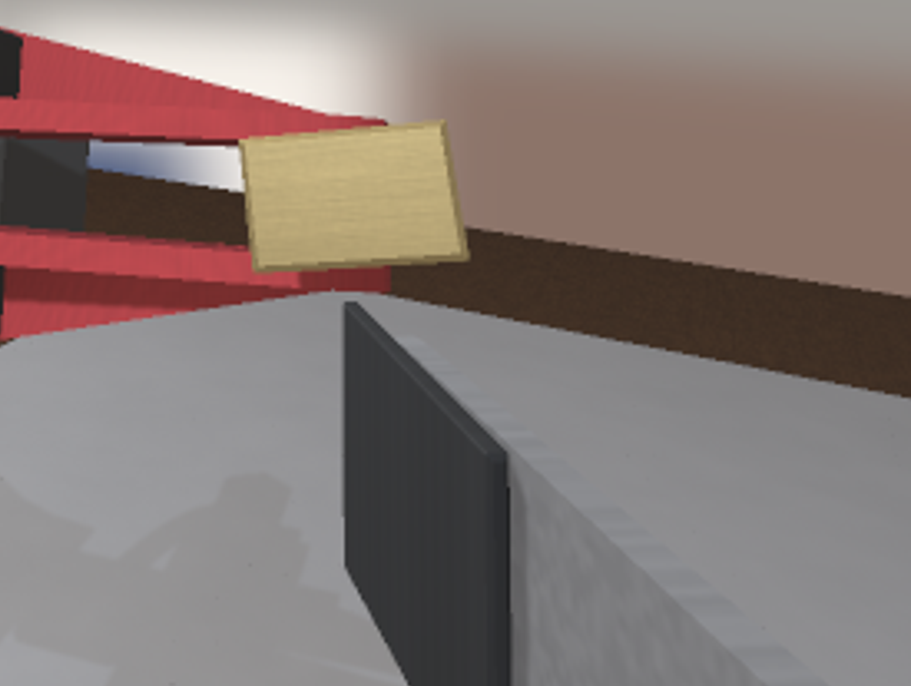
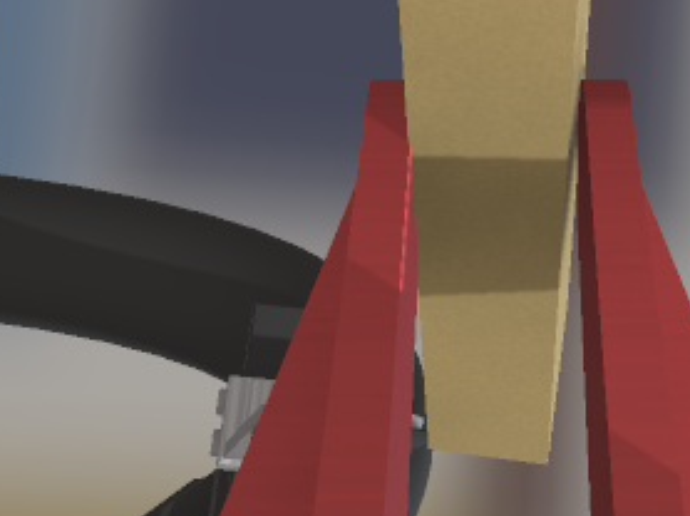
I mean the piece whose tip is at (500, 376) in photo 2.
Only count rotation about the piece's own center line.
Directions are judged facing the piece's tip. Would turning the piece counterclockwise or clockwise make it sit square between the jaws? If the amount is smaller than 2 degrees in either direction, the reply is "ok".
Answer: clockwise

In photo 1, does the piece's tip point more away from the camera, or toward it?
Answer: toward

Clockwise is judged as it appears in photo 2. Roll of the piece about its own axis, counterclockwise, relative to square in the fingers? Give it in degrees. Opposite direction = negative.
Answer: -7.9
